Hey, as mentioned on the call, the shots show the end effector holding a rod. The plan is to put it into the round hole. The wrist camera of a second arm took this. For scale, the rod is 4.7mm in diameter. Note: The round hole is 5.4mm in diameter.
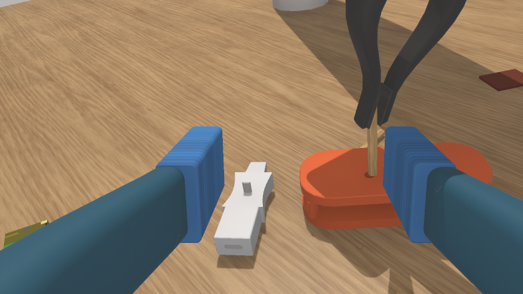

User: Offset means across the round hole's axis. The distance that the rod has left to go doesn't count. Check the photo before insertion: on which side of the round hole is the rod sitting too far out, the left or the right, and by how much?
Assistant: The right, 1.6 mm
